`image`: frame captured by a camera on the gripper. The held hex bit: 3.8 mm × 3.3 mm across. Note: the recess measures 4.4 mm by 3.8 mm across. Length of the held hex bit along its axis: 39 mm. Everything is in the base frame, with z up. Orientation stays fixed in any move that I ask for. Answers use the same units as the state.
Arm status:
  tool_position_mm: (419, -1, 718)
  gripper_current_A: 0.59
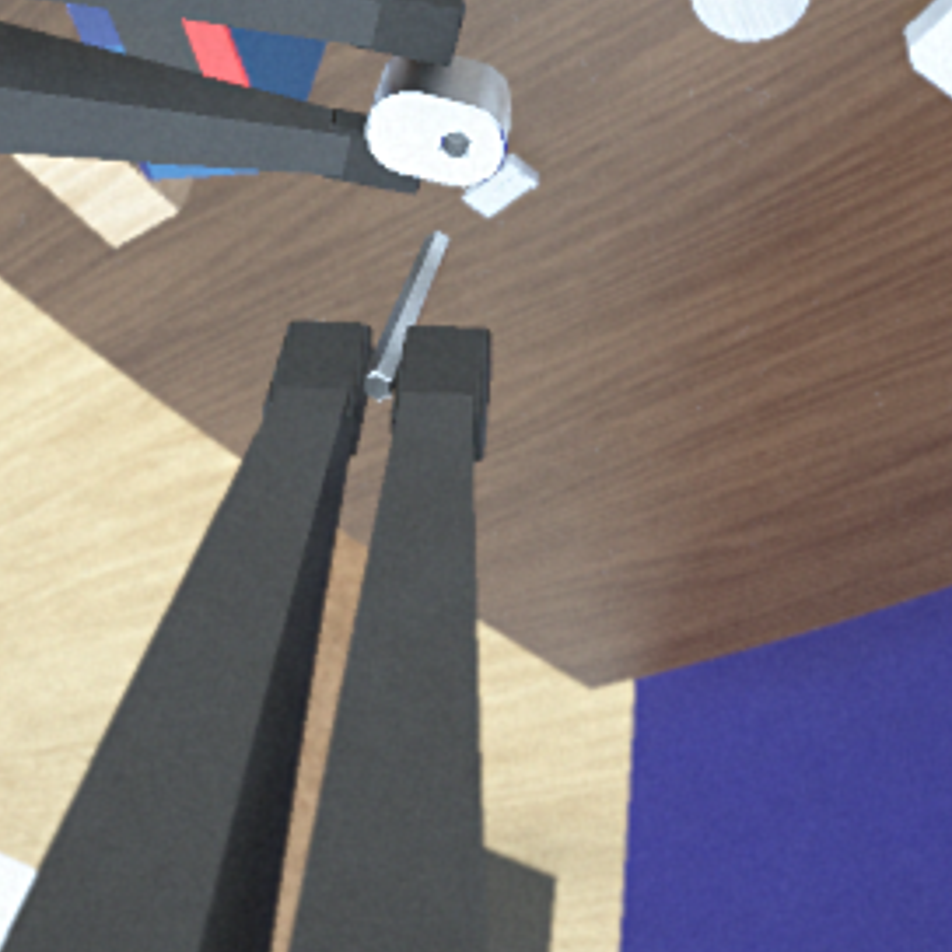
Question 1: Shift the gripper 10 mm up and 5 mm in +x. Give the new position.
(424, -1, 728)
